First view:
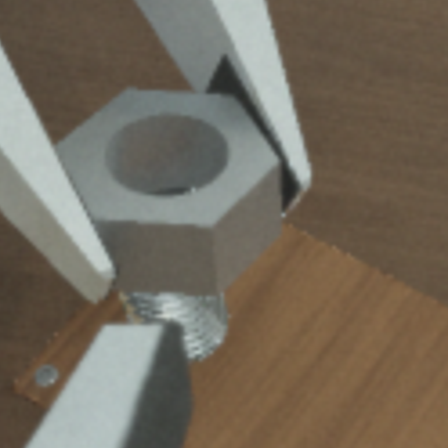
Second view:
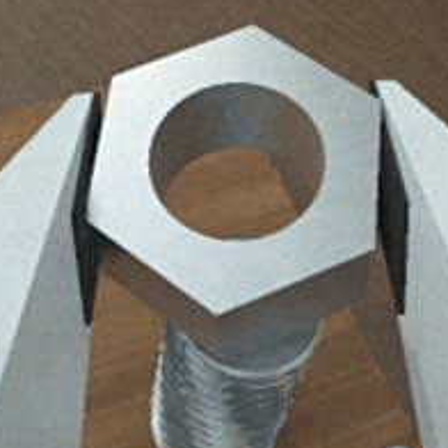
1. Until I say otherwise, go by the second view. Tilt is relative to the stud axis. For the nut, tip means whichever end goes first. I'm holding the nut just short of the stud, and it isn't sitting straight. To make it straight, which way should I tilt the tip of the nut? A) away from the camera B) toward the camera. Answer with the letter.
B

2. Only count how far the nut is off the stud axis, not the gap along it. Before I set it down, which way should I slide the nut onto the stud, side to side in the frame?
Right

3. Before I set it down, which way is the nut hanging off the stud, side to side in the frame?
Left

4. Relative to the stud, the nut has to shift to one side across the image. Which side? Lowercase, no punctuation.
right

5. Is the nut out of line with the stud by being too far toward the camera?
No

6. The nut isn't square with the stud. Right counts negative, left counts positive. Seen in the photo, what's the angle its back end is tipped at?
7°
